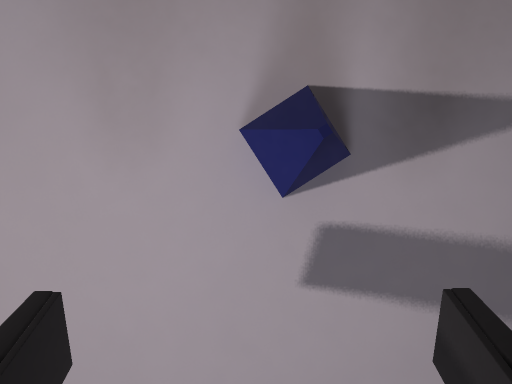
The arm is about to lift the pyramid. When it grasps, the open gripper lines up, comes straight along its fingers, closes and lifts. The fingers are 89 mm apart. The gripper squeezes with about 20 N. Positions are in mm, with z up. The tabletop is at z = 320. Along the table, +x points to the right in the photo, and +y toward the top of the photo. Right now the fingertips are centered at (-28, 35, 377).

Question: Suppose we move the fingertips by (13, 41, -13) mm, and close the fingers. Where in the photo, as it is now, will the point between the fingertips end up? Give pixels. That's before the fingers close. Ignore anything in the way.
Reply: (301, 156)

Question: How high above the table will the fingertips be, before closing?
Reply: 45 mm

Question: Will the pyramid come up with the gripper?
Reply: Yes

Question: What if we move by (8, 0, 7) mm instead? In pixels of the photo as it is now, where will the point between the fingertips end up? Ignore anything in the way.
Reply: (287, 338)

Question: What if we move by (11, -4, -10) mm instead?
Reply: (295, 329)
